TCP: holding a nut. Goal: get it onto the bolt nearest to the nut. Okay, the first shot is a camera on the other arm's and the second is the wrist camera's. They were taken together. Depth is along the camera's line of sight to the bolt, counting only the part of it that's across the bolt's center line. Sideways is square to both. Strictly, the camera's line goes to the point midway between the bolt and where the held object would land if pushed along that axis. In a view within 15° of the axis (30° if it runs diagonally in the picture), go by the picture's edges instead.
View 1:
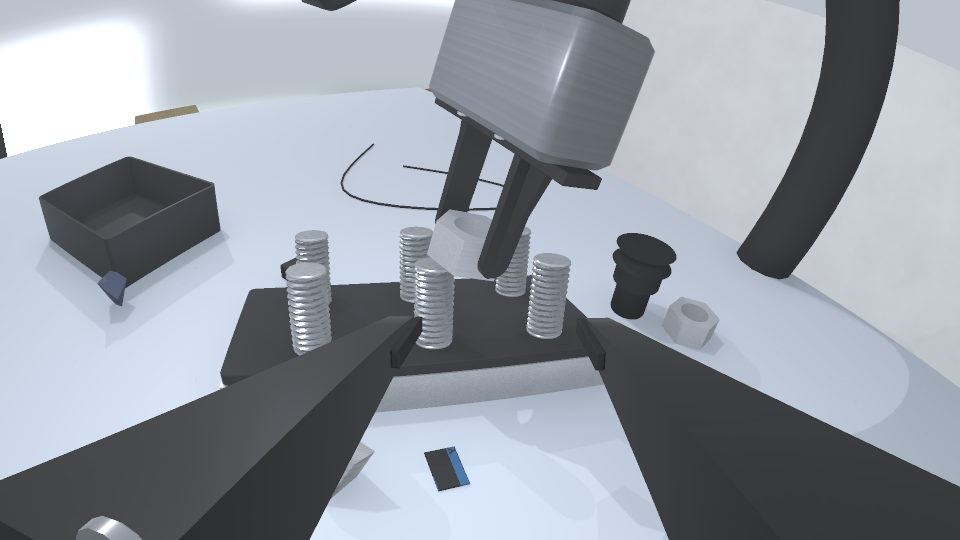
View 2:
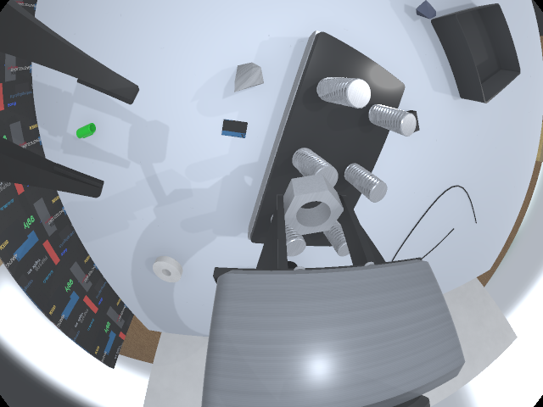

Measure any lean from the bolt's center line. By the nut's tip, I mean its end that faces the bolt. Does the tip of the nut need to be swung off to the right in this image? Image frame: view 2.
No.

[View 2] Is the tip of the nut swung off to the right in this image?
Yes.

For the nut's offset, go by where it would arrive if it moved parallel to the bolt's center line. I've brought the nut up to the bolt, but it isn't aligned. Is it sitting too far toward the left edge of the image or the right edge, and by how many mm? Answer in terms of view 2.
The left edge, 19 mm

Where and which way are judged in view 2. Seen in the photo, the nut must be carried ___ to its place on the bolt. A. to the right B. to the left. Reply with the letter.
A
